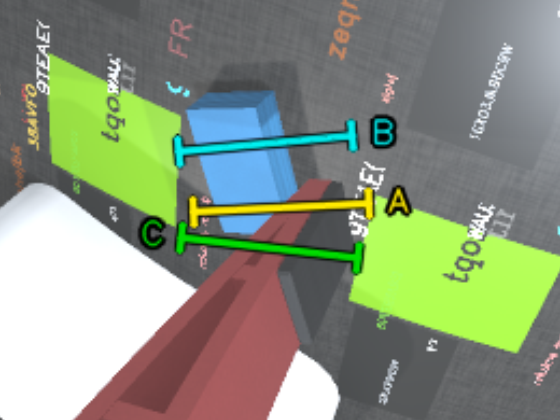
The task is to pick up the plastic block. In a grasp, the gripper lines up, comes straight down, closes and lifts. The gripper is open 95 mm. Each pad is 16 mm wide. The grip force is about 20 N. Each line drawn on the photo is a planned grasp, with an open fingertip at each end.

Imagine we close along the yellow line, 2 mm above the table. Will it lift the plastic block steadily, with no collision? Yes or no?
Yes
